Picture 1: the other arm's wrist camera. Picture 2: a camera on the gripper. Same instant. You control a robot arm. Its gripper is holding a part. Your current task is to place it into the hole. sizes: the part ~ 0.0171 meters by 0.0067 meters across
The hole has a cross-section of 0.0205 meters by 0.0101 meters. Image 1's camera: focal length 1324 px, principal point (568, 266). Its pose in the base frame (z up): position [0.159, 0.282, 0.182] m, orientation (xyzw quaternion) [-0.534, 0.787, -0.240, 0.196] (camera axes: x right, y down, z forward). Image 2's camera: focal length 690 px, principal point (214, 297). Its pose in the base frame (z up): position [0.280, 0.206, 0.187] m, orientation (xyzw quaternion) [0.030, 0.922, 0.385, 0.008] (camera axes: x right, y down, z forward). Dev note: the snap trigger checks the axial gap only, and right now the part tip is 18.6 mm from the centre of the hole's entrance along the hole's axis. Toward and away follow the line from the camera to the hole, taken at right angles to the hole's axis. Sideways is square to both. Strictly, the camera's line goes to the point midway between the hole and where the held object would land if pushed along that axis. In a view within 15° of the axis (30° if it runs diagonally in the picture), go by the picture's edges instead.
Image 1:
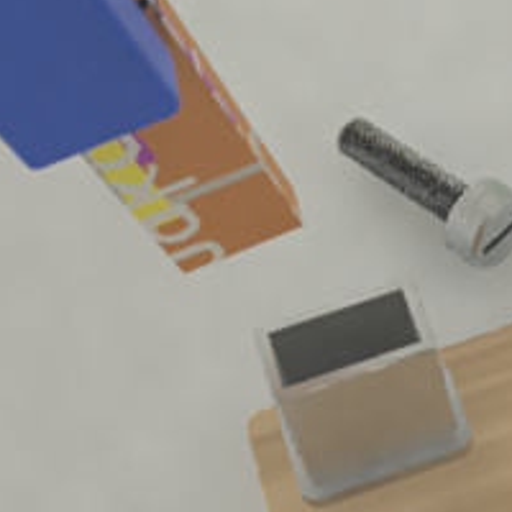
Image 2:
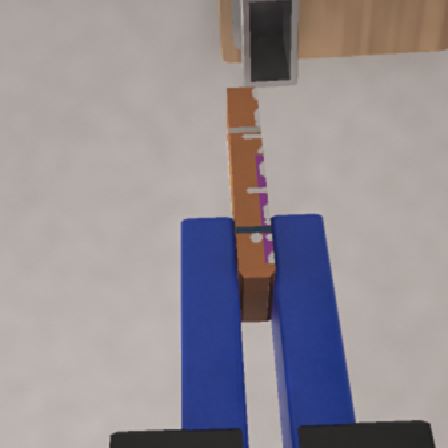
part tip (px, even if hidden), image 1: (242, 235)
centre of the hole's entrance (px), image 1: (344, 337)
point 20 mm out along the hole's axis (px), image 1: (315, 254)
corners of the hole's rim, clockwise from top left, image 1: (266, 333), (402, 288), (422, 341), (282, 388)
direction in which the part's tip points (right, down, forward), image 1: [0.20, 0.52, 0.83]
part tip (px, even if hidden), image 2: (240, 114)
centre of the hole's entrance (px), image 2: (270, 42)
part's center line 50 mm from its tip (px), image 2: (254, 286)
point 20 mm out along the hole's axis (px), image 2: (276, 82)
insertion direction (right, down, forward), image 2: [-0.01, -0.71, 0.70]
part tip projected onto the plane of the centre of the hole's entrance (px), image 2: (238, 76)
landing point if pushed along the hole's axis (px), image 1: (274, 312)
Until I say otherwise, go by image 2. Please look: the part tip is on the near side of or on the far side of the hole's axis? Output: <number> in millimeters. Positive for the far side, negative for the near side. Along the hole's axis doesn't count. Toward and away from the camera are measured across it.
8
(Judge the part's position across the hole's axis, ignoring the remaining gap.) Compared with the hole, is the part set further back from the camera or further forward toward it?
Further back
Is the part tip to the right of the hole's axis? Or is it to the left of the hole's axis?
left
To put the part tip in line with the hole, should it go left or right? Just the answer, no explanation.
right
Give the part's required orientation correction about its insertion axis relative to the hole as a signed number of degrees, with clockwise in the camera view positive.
-2.2°
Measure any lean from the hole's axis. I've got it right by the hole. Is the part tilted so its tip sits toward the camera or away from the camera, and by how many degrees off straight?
Tip toward the camera, 9.8°
